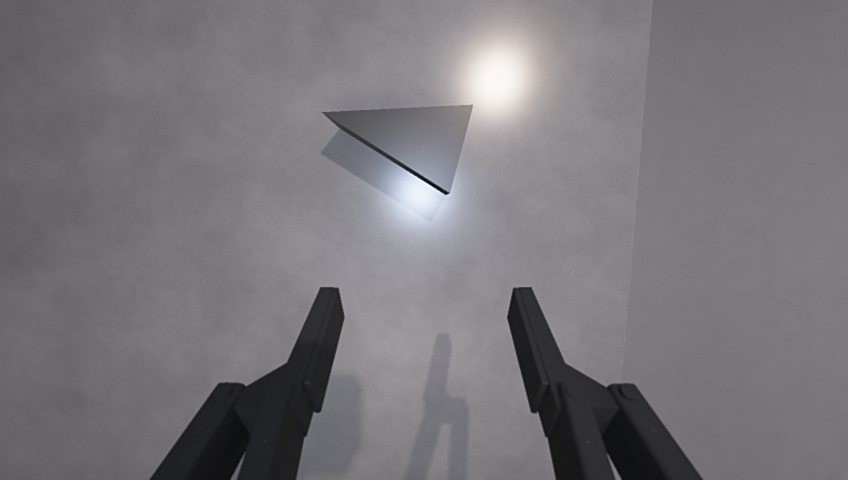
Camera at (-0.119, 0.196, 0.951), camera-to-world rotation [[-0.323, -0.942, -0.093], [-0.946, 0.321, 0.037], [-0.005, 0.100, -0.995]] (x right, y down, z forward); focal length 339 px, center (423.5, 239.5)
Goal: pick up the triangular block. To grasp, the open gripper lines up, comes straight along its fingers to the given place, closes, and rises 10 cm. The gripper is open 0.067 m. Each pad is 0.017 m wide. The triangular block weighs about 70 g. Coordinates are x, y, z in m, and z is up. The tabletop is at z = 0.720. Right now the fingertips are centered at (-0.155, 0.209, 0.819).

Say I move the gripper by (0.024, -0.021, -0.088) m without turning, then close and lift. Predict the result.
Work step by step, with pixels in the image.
Open fingertips: (393, 219) and (496, 219)
Their height above the table: 0.010 m
Way in: clear.
Between the pads: nothing. They close 0.010 m to the side of it.
Answer: The fingers miss it, and close on air.

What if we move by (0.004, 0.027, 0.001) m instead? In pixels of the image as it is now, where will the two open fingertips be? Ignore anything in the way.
(273, 315) and (441, 315)

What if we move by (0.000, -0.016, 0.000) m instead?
(378, 290) and (547, 290)

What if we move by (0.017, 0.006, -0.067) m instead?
(351, 247) and (464, 247)

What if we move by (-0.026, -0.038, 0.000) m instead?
(451, 332) and (618, 332)

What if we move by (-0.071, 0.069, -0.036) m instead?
(283, 447) and (408, 447)

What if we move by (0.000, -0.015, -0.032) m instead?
(385, 274) and (522, 274)

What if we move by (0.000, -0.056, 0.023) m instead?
(485, 268) and (692, 268)

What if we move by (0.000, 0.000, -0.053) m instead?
(365, 275) and (486, 275)
